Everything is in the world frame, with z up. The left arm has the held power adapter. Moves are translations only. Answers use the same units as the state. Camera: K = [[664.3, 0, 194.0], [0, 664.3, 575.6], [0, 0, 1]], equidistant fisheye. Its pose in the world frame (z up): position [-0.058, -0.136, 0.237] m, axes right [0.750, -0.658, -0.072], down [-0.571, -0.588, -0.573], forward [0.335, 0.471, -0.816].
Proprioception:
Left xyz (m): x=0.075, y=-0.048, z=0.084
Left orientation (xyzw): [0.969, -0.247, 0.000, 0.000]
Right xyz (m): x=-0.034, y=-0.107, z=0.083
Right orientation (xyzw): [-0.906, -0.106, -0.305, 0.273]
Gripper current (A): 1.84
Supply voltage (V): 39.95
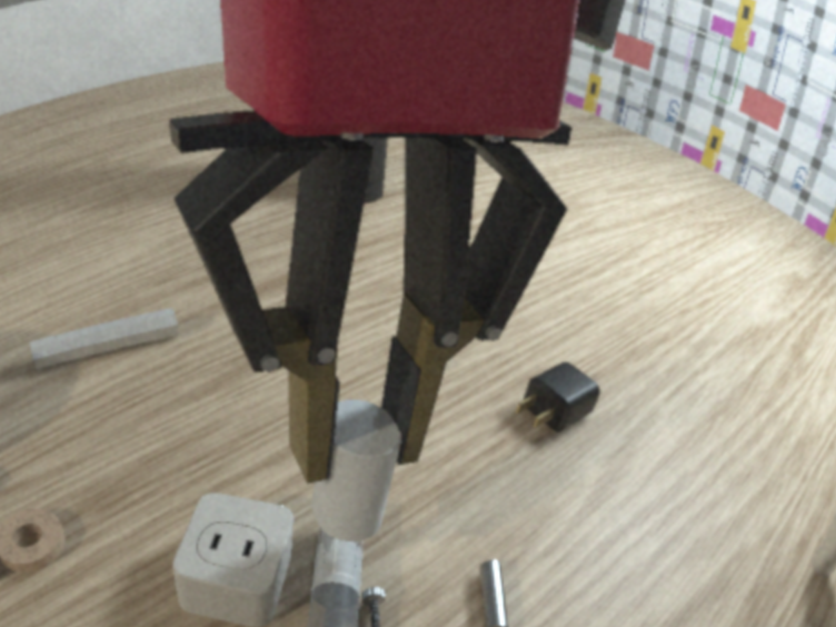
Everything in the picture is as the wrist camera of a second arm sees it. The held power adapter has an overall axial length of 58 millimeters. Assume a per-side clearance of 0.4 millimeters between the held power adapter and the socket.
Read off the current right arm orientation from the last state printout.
[-0.906, -0.106, -0.305, 0.273]
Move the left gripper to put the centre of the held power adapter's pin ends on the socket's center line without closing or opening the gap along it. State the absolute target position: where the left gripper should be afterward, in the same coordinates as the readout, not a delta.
x=0.046, y=-0.019, z=0.084
